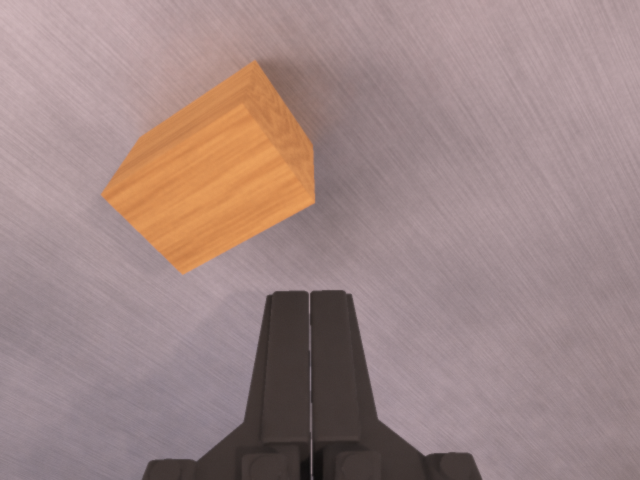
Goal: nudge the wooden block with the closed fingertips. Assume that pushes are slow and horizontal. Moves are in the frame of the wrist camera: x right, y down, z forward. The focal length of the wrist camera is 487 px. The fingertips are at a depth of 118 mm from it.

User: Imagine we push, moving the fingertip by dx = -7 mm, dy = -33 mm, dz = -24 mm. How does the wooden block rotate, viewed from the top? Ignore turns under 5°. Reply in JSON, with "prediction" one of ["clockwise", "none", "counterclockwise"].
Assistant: {"prediction": "counterclockwise"}

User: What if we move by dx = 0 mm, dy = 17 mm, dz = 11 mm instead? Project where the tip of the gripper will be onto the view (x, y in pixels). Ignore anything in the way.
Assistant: (310, 384)

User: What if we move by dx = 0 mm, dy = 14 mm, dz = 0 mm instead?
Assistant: (309, 389)

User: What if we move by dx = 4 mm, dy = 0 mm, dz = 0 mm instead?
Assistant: (325, 330)

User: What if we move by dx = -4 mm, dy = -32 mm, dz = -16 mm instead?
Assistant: (290, 190)
